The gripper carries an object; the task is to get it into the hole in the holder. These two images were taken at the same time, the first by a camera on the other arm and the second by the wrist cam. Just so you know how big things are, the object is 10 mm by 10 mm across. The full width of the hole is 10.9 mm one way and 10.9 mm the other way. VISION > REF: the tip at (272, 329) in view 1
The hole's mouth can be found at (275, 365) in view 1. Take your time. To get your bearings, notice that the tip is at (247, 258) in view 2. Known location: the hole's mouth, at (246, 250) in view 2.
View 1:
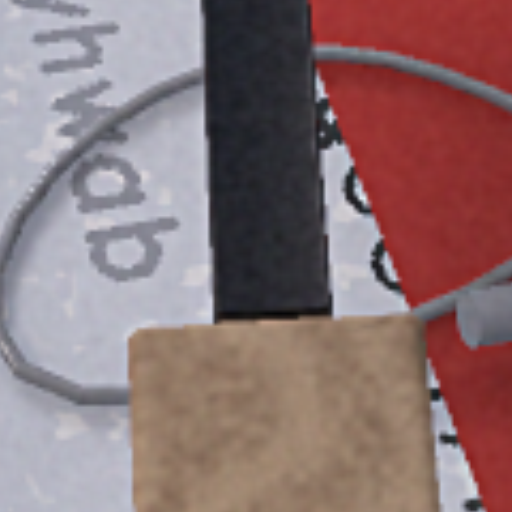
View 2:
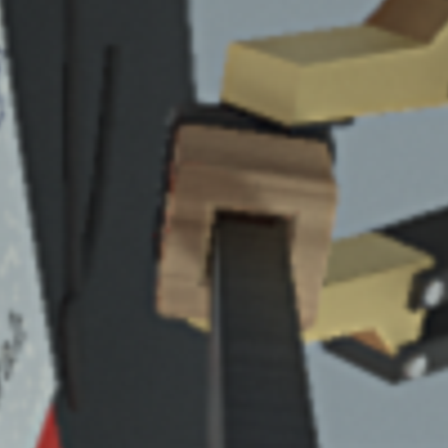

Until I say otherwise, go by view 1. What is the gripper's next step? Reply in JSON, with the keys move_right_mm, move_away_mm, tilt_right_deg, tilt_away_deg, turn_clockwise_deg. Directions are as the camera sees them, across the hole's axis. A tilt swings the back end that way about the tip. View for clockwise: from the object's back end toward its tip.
{"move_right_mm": 0.0, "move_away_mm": 0.1, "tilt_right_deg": 0, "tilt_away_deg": 0, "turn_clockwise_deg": 0}
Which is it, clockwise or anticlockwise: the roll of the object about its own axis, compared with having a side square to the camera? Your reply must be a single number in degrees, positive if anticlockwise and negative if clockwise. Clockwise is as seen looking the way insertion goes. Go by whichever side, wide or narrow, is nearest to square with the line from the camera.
+1
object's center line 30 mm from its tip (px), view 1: (256, 32)
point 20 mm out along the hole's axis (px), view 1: (262, 156)
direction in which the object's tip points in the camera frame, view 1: [0.07, 0.97, -0.24]
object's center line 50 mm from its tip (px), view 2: (258, 415)
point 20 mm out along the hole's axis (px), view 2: (250, 302)
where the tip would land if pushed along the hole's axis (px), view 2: (247, 250)
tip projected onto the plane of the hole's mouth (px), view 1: (274, 365)
